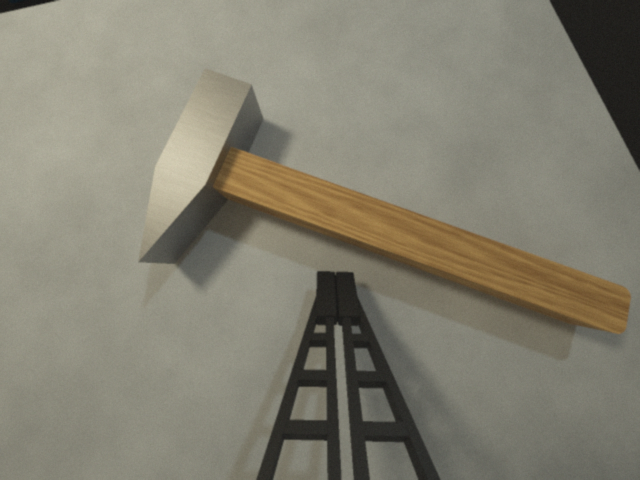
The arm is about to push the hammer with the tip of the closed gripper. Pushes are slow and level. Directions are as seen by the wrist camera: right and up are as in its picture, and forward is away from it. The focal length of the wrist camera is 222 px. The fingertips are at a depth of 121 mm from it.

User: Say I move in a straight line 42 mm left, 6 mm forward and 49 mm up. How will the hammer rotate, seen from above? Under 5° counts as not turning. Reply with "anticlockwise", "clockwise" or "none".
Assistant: anticlockwise

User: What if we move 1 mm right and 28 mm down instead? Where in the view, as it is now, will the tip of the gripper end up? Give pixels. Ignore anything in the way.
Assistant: [336, 327]
